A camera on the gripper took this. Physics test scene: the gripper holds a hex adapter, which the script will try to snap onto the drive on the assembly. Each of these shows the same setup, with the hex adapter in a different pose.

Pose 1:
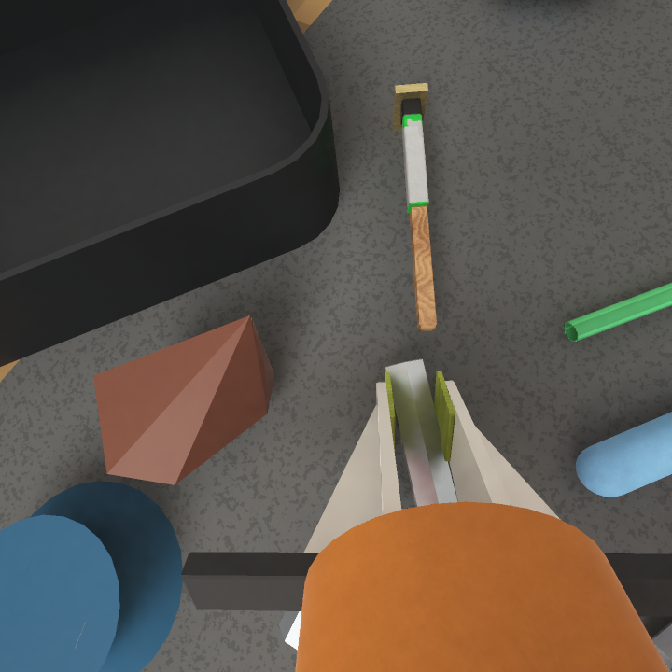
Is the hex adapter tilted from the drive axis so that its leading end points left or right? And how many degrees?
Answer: Left, 9.7 degrees
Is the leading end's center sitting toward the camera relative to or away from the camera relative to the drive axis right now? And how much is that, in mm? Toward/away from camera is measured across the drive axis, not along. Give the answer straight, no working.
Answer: Away, 0.1 mm
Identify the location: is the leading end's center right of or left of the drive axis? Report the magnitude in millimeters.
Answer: Left, 9.6 mm
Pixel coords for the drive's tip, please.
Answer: (427, 329)
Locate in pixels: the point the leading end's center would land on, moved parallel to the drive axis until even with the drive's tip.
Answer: (400, 331)

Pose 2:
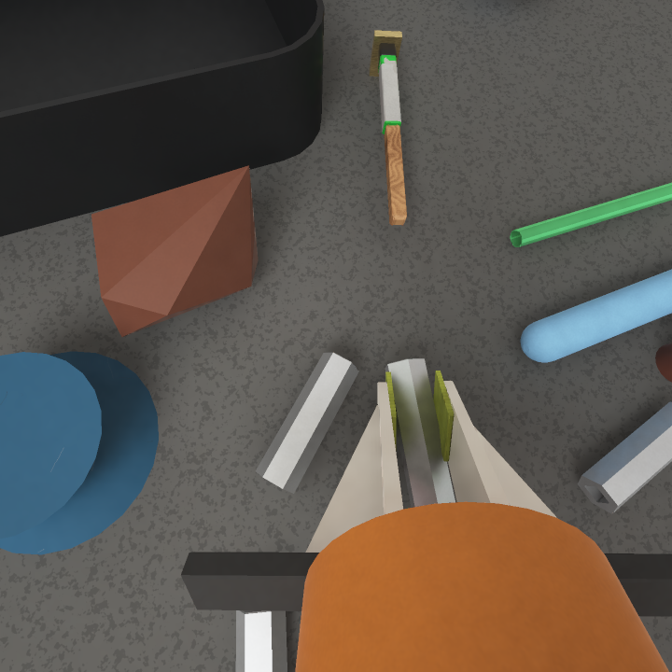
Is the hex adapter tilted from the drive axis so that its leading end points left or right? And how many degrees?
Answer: Left, 7.4 degrees
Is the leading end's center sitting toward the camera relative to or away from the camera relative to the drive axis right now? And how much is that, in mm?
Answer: Toward, 0.9 mm
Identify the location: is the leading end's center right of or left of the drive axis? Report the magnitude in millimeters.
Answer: Left, 1.5 mm
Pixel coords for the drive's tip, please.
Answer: (398, 222)
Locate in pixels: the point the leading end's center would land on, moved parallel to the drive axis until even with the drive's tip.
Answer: (394, 221)

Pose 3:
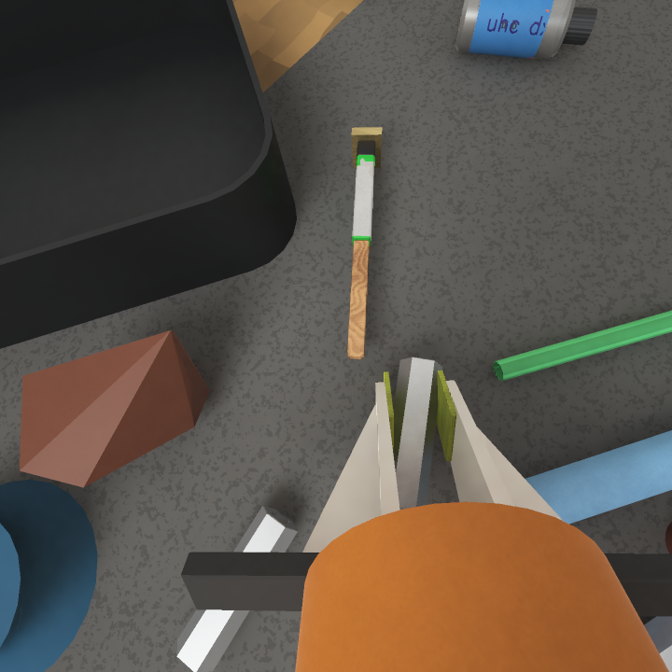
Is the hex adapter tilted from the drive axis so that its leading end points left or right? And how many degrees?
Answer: Right, 7.3 degrees
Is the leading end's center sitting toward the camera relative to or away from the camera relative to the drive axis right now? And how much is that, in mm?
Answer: Toward, 1.3 mm
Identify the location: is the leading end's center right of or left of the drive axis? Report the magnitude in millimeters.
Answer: Right, 24.6 mm
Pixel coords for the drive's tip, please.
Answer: (355, 357)
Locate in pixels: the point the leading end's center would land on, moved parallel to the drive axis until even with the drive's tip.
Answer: (421, 358)

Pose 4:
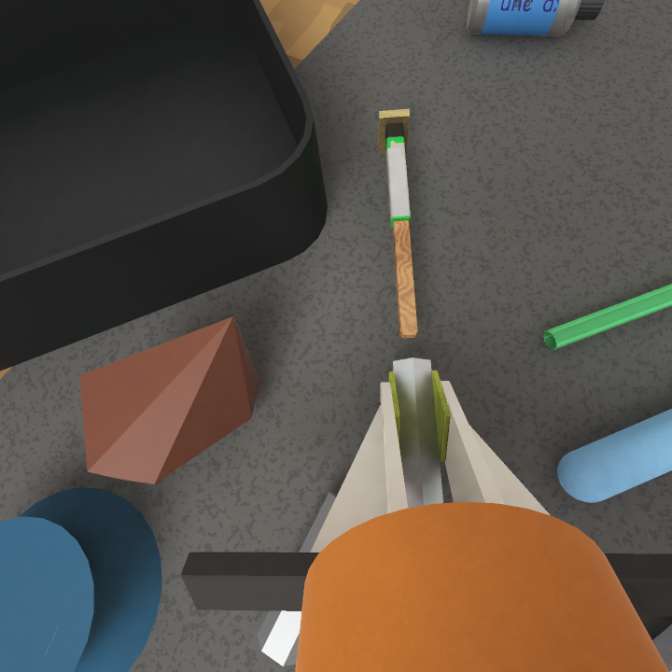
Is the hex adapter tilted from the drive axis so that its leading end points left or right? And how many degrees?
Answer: 0.0 degrees
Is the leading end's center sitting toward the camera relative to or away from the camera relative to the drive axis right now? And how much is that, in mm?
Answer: 0.0 mm
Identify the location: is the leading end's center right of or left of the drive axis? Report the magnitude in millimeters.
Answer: 0.0 mm
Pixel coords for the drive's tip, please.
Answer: (408, 336)
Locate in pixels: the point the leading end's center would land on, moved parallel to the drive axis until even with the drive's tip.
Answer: (408, 336)

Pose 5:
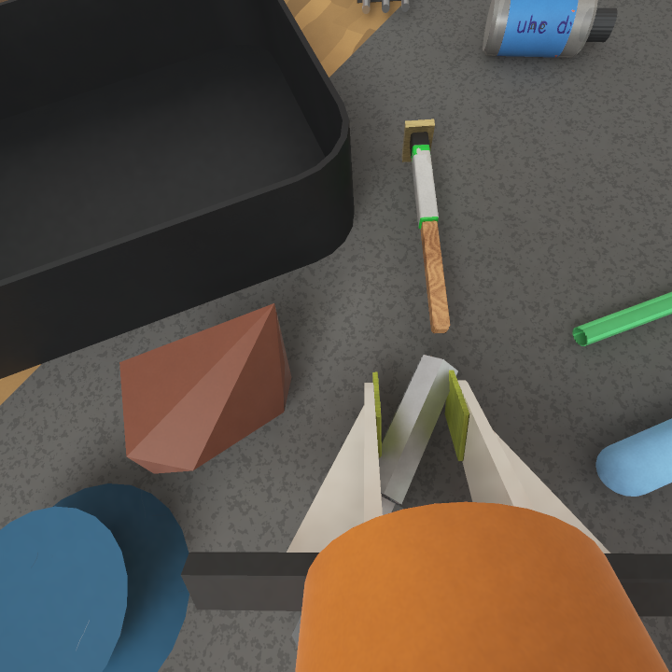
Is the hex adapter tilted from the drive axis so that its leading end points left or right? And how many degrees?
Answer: Right, 27.0 degrees
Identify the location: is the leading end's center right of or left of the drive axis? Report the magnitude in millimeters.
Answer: Left, 2.3 mm
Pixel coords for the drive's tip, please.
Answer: (440, 331)
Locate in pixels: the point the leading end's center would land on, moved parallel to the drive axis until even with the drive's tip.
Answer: (434, 331)

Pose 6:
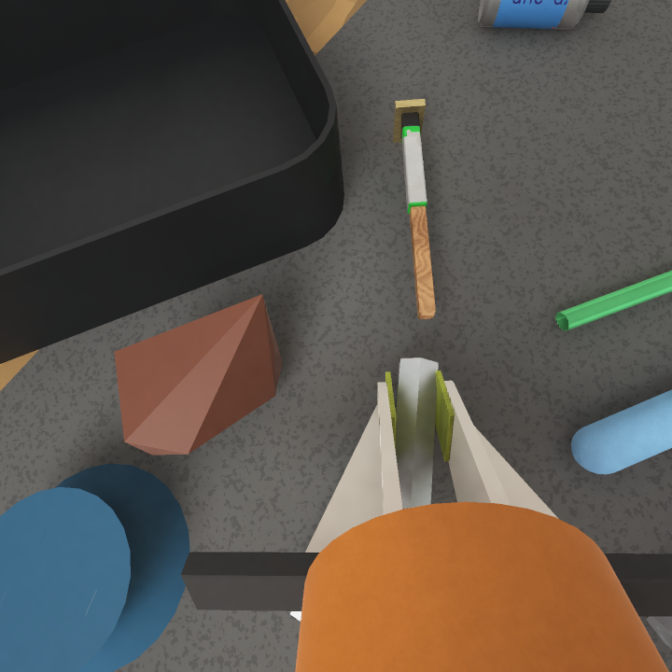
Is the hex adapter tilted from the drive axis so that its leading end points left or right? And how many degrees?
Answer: Right, 8.0 degrees
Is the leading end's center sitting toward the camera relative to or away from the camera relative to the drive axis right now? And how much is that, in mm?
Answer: Toward, 4.1 mm
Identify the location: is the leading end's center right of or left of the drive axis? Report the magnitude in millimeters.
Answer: Left, 4.7 mm
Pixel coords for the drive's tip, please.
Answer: (426, 317)
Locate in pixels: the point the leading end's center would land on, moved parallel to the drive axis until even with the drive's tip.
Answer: (414, 314)

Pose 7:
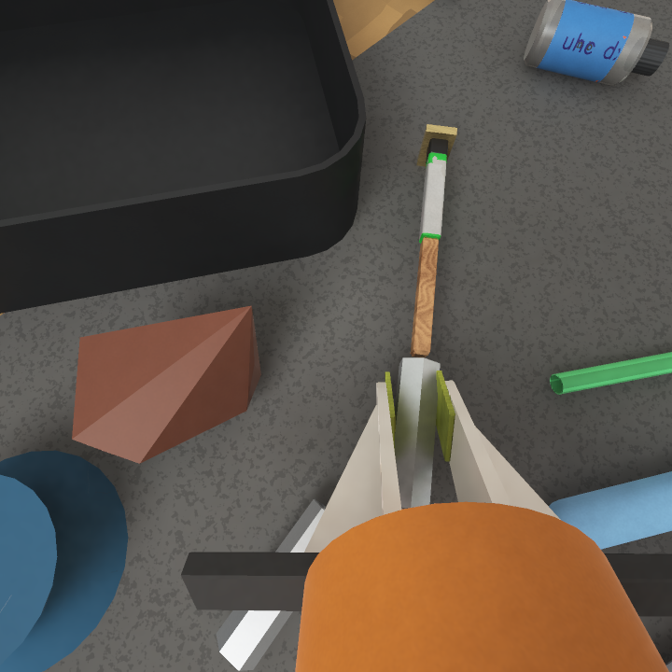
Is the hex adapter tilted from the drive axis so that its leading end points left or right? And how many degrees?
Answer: Right, 0.4 degrees
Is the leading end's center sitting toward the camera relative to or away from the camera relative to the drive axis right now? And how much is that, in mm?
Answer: 0.0 mm
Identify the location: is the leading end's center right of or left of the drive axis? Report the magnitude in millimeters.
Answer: 0.0 mm
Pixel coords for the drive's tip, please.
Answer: (419, 355)
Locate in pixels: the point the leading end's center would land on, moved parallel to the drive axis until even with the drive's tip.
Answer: (419, 355)

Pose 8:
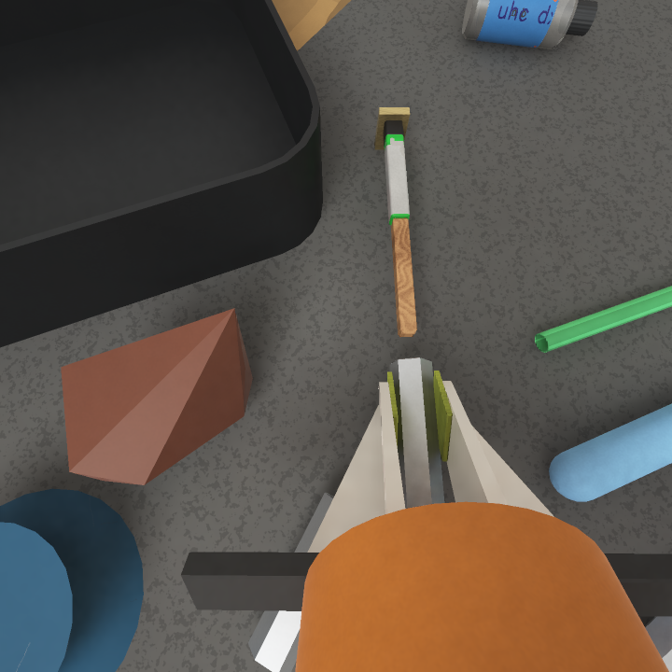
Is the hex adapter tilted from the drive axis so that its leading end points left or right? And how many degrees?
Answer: 0.0 degrees
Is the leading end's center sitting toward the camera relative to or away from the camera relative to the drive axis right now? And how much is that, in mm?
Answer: Away, 1.5 mm
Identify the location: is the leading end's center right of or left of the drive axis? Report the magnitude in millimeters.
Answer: Right, 0.3 mm
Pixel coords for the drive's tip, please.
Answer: (407, 335)
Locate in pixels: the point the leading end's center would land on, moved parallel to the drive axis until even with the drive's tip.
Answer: (408, 336)
